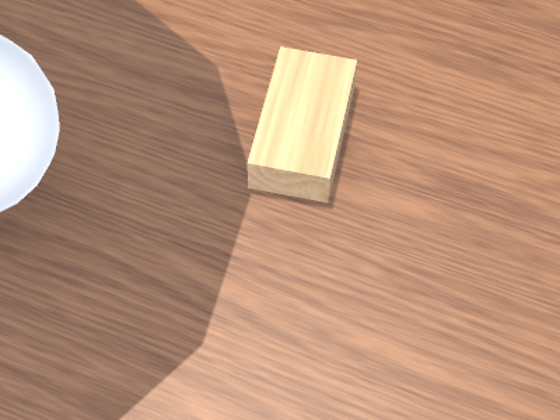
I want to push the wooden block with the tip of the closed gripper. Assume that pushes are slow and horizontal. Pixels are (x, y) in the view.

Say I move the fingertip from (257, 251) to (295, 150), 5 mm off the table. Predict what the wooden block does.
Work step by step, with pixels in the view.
In the view, it goes mostly up.
The center of mass is at (303, 122). Projected to the push's height, it's at (303, 127).
The push's line passes through the center of mass.
Pushing up, through the center of mass, slides it with almost no turn.
Answer: It slides along with almost no turn.
